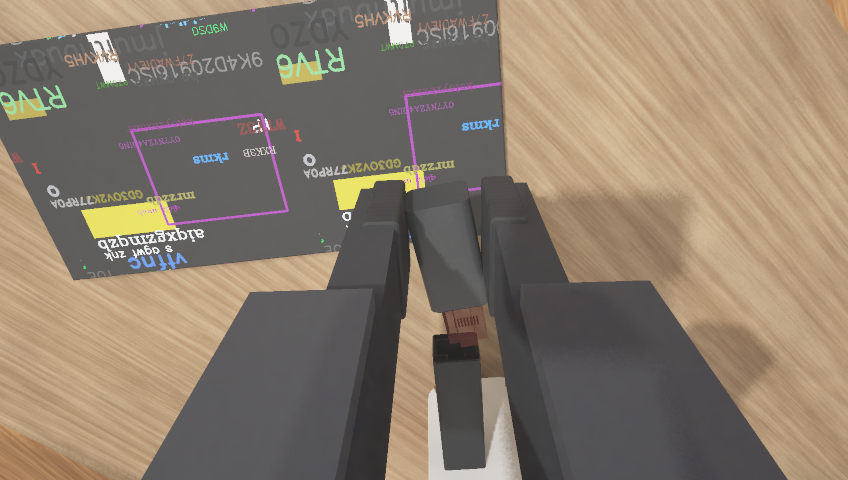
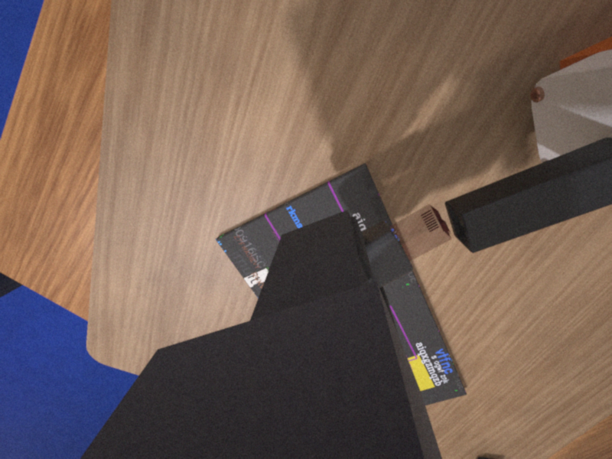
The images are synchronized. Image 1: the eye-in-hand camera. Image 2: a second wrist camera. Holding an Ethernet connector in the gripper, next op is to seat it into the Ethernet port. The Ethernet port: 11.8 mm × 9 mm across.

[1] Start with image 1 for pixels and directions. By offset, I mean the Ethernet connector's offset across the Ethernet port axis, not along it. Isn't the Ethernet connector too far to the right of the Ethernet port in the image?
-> Yes

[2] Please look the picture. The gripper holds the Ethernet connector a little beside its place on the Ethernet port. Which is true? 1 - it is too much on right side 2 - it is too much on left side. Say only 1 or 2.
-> 1

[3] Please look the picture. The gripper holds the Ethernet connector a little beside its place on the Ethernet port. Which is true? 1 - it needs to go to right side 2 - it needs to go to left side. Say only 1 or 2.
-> 2

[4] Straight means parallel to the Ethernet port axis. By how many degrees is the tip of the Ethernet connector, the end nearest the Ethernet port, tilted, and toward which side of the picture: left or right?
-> 7° to the right

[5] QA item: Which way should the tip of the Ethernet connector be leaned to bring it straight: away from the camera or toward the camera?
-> The tip should be leaned 4° toward the camera.
